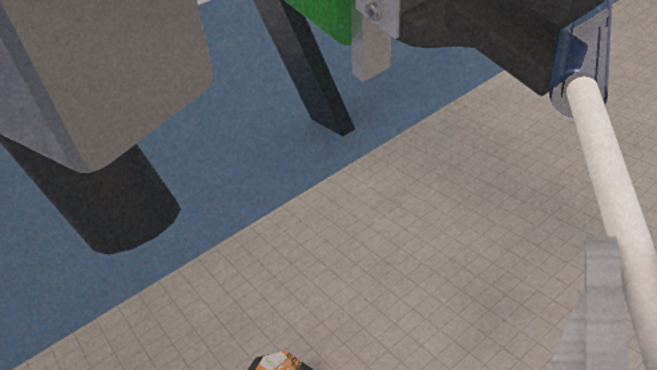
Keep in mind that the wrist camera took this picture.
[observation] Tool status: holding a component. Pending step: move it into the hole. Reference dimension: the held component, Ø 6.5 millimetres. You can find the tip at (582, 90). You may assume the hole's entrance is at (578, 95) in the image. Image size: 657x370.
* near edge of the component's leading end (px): (583, 76)
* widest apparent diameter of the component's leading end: 32 px
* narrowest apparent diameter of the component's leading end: 25 px
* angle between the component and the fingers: 11.2°

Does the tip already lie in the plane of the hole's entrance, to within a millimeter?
yes
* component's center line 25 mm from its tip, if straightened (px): (573, 169)
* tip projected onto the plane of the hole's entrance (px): (582, 87)

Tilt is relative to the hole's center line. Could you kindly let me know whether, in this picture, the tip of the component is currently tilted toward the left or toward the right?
The tip is tilted toward the left.

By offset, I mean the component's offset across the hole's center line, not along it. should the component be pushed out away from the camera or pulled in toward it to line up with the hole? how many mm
pushed out away from the camera, 2 mm

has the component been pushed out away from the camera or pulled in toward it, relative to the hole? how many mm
pulled in toward the camera, 2 mm

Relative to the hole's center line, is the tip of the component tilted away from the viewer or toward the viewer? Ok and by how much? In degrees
3.2° toward

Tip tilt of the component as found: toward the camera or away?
As found, the tip is tilted 3.2° toward the camera.

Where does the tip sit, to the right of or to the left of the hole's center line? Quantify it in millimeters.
1 mm right

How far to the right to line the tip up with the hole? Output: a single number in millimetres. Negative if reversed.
-1

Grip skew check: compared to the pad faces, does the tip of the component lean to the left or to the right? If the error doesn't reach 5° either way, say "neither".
left
